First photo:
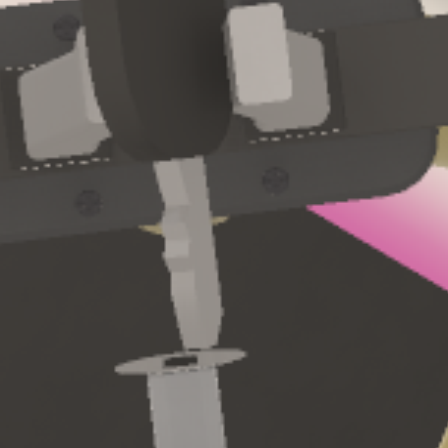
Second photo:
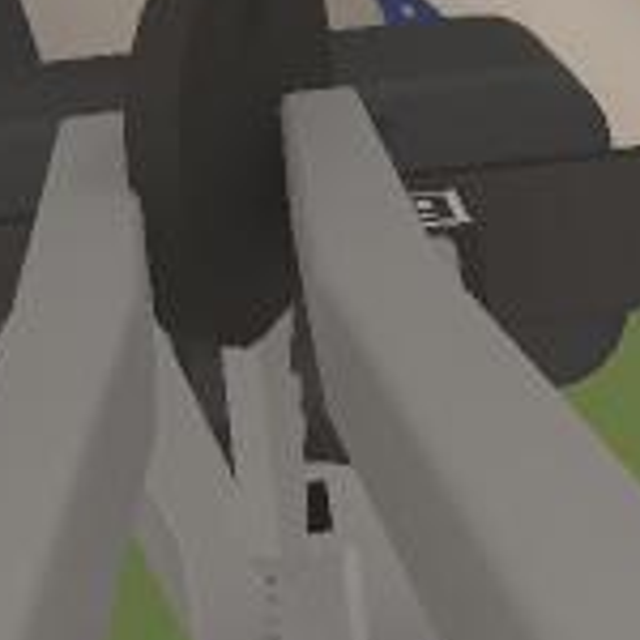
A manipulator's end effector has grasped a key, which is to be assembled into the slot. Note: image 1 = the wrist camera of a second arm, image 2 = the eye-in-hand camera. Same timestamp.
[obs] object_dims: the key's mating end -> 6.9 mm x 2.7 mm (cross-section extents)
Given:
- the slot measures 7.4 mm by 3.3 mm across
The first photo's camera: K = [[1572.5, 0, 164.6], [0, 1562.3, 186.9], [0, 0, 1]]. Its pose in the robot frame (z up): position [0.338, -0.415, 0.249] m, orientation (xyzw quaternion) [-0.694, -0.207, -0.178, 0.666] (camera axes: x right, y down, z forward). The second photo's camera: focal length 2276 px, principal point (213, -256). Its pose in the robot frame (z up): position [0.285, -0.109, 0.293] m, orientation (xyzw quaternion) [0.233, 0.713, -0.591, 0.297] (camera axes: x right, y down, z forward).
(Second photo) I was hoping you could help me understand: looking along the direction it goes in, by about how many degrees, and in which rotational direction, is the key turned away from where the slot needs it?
25.8° clockwise
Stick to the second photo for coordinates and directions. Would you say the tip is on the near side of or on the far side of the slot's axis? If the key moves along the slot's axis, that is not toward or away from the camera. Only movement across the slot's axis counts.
Near side
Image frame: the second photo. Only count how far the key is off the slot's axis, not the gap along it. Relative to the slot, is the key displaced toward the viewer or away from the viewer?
Toward the viewer
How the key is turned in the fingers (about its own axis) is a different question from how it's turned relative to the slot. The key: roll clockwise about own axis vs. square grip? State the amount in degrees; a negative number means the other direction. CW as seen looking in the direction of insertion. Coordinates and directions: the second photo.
25.8
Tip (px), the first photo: (200, 347)
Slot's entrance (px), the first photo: (180, 361)
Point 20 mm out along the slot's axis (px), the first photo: (154, 157)
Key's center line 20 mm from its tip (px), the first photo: (176, 153)
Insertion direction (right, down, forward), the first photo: [0.12, 0.99, 0.02]
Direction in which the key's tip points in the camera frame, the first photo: [0.12, 0.99, 0.02]
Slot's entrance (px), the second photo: (307, 507)
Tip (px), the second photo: (284, 569)
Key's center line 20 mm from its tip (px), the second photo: (257, 304)
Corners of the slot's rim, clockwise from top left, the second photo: (281, 484), (325, 479), (334, 531), (288, 537)
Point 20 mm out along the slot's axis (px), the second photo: (281, 254)
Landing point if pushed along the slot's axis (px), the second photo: (285, 571)
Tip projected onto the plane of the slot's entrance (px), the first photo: (200, 348)
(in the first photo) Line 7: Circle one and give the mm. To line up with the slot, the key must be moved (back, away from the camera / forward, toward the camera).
Forward, toward the camera, 8.2 mm
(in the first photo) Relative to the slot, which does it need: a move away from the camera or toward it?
toward
